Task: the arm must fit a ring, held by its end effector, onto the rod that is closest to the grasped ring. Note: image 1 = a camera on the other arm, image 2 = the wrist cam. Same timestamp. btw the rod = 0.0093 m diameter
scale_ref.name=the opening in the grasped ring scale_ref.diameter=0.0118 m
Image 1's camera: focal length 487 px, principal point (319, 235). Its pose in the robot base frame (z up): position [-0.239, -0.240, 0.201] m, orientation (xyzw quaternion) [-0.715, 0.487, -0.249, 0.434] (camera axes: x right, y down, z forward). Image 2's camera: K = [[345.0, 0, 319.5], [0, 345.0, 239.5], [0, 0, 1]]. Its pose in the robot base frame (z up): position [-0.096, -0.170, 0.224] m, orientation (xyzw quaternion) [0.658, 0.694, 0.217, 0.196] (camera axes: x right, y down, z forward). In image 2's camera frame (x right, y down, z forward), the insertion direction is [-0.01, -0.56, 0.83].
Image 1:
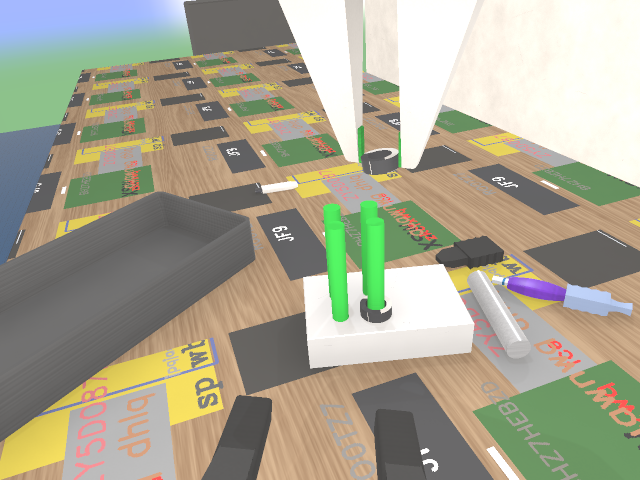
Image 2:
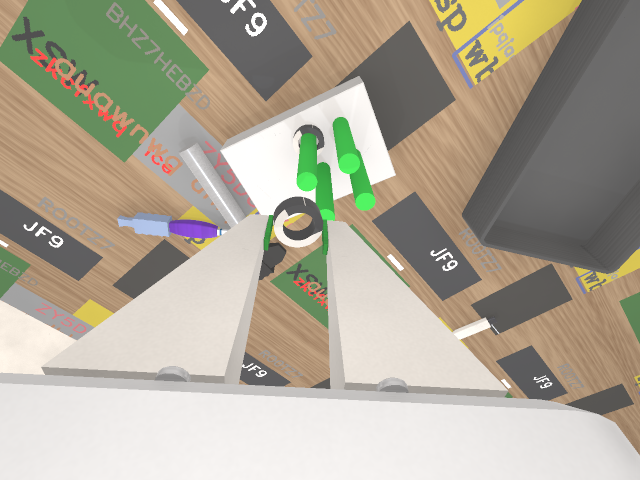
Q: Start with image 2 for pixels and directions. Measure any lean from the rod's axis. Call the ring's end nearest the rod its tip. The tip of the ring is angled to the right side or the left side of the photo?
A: It is angled to the left side.

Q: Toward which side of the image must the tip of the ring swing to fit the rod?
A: Right

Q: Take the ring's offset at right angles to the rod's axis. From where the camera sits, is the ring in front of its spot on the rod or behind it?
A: behind

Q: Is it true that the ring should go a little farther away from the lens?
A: No

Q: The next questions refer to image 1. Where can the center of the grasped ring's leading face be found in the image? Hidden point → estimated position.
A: (381, 167)

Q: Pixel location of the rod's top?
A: (374, 221)

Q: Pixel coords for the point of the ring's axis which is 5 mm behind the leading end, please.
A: (380, 158)

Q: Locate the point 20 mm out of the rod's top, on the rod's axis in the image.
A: (374, 185)

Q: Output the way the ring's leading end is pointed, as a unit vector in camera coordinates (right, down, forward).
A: [0.20, 0.88, 0.44]

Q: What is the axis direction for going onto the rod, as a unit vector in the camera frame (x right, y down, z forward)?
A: [0.07, 0.86, 0.50]

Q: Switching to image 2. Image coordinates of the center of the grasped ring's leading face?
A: (297, 217)

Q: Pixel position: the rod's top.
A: (306, 181)

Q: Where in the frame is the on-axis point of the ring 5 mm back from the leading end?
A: (298, 224)

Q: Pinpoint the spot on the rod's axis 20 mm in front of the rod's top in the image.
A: (305, 203)

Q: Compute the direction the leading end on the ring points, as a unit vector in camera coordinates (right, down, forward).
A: [-0.16, -0.56, 0.81]

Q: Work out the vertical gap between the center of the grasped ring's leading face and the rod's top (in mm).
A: 29.0 mm

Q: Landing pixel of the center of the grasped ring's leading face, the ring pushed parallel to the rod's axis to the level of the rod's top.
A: (299, 184)

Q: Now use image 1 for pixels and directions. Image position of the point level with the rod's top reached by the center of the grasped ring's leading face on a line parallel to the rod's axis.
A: (381, 221)

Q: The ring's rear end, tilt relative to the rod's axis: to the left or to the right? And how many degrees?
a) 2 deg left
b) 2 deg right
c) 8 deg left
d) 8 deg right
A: c

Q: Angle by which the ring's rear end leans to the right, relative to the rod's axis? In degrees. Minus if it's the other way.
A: -8
